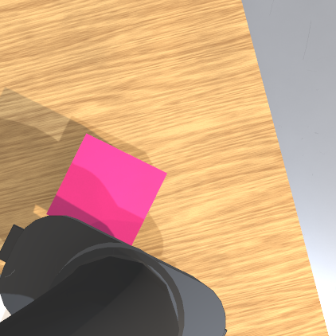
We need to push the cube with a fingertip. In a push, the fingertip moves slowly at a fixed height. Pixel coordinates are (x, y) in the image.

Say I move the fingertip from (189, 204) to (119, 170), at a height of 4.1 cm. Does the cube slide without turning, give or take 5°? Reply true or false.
false
